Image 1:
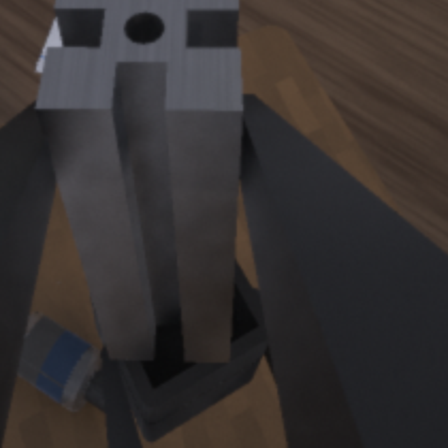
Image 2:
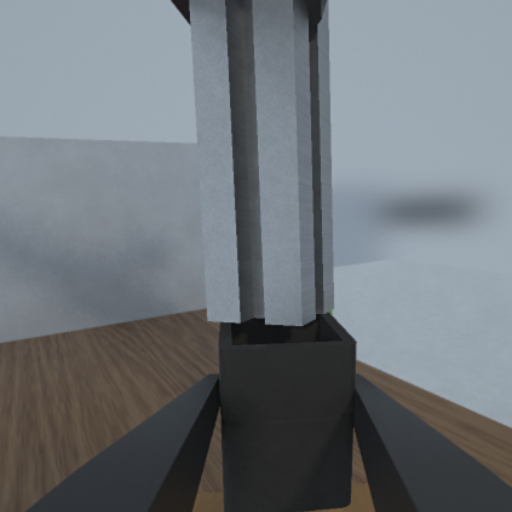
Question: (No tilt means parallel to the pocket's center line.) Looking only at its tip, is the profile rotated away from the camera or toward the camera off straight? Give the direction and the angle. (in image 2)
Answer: Toward the camera, 5°
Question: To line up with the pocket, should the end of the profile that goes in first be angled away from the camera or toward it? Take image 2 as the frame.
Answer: away
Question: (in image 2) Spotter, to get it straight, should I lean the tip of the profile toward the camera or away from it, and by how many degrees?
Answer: Away from the camera, 5°
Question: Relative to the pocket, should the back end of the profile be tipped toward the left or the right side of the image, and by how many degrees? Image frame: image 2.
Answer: Toward the right side, 2 degrees
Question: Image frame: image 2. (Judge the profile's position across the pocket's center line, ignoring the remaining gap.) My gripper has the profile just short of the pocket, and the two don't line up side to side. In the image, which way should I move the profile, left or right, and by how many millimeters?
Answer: Right, 2.2 mm
